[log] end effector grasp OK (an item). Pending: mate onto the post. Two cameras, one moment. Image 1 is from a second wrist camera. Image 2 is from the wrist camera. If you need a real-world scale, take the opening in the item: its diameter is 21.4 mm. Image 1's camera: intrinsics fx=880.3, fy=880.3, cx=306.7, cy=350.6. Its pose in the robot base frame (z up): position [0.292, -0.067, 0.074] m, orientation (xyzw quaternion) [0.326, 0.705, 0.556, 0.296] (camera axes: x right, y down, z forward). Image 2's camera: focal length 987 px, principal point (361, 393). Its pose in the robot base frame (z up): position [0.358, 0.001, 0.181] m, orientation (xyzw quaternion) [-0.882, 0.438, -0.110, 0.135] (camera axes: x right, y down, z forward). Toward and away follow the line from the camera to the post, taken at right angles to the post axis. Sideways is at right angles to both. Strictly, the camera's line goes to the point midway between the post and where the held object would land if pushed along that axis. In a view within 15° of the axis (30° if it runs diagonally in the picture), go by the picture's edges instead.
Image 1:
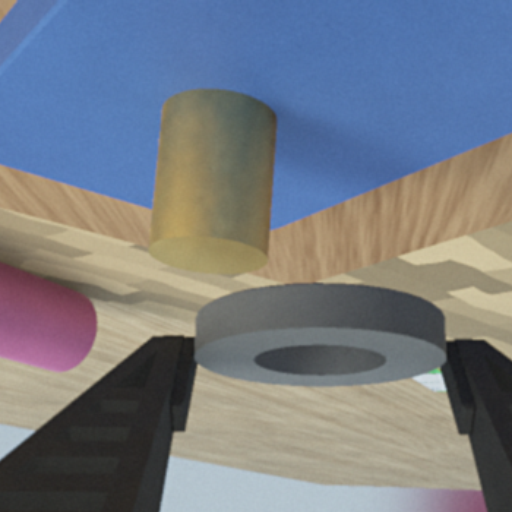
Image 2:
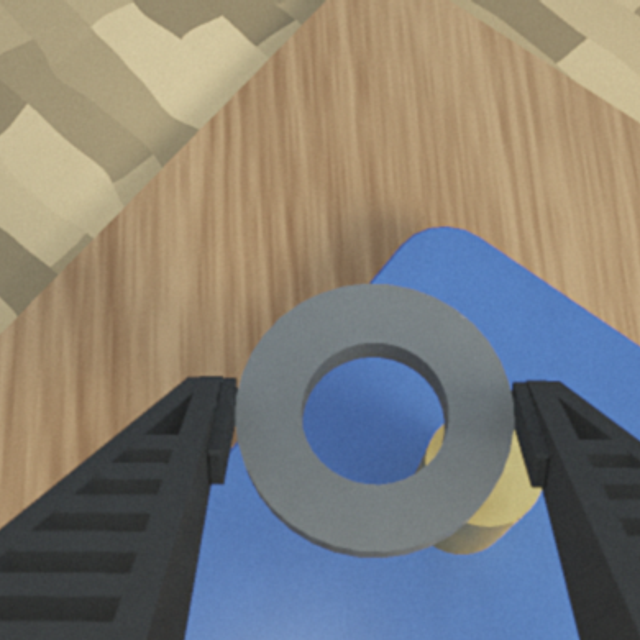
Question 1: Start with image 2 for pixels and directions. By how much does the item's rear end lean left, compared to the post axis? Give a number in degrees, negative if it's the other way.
2
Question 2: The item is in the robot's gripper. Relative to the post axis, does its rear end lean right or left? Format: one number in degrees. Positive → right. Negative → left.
-2
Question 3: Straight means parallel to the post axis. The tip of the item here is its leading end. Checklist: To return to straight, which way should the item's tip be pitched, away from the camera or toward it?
The tip should be pitched 3° toward the camera.
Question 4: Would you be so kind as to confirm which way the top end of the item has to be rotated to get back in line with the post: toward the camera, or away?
Away
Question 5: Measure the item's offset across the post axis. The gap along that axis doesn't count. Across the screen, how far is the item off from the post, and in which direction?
18.4 mm to the left
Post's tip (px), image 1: (208, 256)
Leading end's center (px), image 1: (320, 321)
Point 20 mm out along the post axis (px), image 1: (198, 378)
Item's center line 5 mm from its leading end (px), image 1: (320, 351)
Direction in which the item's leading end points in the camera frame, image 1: [0.01, -0.97, 0.24]
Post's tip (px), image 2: (485, 467)
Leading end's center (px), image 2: (373, 424)
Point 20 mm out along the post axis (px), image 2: (512, 429)
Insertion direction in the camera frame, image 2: [-0.08, 0.33, 0.94]
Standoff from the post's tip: 8.7 mm
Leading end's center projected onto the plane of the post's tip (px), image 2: (368, 441)
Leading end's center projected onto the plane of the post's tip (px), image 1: (323, 270)
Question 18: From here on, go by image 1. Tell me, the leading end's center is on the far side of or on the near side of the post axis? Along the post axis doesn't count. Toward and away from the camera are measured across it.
Far side
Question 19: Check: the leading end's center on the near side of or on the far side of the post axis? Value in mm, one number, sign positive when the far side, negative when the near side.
3.1
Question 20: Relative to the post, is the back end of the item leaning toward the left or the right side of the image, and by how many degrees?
Toward the right side, 3 degrees
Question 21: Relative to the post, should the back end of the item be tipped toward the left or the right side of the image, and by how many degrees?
Toward the left side, 3 degrees
